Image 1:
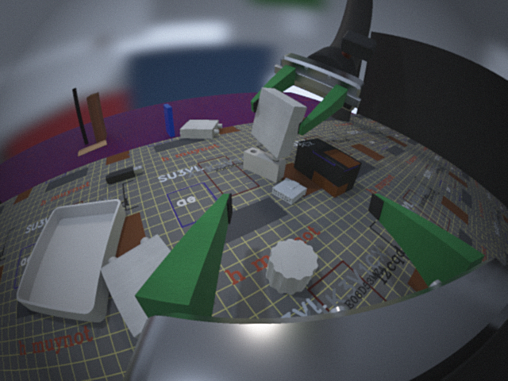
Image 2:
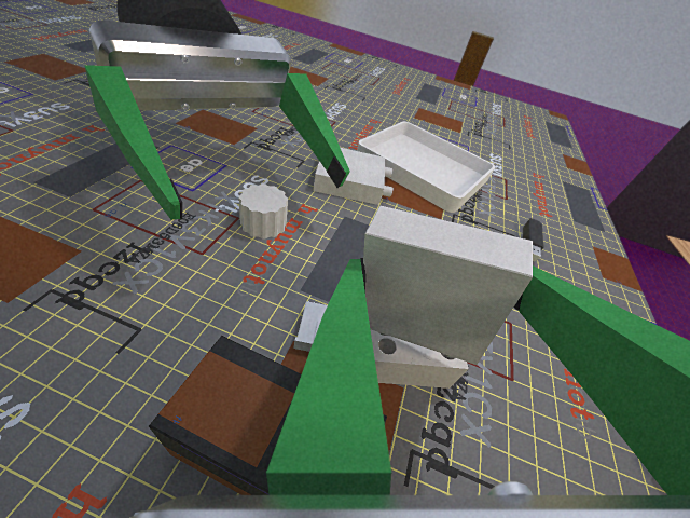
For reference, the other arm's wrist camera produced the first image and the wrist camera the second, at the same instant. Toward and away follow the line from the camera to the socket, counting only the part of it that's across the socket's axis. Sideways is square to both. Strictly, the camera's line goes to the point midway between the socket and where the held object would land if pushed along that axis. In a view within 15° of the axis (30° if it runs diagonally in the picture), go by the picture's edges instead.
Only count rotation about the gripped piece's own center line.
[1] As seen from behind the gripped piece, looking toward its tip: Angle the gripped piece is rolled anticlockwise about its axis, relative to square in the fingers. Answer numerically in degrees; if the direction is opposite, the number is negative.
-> -21
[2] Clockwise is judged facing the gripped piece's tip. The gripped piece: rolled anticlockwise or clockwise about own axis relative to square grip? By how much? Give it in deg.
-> anticlockwise, 21°
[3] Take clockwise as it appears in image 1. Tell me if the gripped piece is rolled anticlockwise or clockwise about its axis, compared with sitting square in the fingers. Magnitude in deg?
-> clockwise, 21°
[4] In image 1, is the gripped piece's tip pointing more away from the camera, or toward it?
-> away
